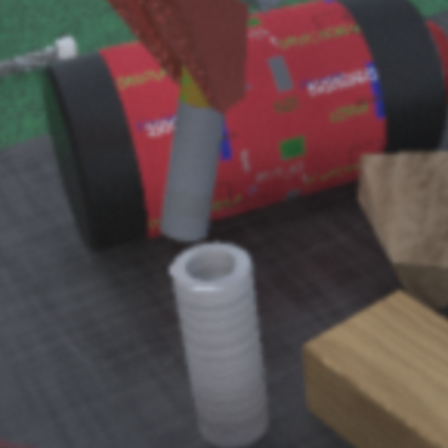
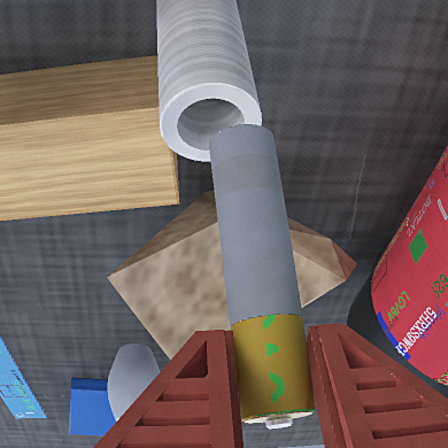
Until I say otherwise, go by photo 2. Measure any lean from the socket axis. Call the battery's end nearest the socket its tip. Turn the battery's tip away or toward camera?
away
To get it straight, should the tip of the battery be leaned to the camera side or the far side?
Lean it 18° to the far side.
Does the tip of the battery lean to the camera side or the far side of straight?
It leans to the camera side, by 18°.
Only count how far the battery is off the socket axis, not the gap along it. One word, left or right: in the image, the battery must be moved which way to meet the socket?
left
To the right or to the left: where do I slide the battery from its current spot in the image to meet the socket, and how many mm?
To the left, 4.6 mm
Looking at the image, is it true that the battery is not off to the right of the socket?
No
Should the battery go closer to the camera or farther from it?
Farther
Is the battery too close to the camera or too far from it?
Too close
